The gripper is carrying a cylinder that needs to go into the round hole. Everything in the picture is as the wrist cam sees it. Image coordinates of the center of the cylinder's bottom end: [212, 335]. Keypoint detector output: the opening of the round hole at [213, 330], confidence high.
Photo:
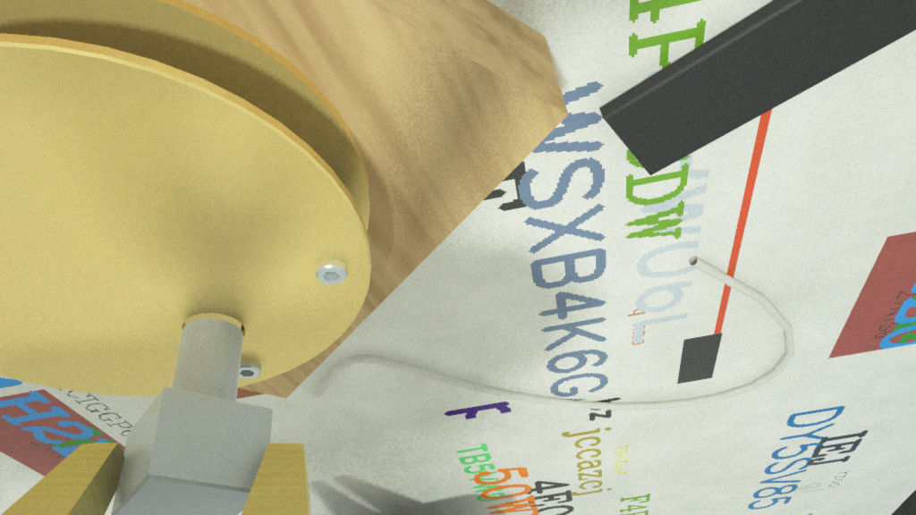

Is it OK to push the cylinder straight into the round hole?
Yes. It's lined up and straight, so slide it straight in.
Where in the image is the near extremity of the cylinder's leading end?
[215, 318]
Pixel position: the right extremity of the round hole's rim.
[245, 333]
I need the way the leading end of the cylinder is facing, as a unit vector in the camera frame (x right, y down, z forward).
[-0.10, -0.78, 0.62]
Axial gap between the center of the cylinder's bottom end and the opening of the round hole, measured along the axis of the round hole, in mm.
1.2 mm
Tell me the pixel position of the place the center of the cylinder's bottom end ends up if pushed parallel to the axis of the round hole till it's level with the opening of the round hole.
[213, 330]
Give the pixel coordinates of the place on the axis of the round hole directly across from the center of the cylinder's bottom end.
[213, 335]
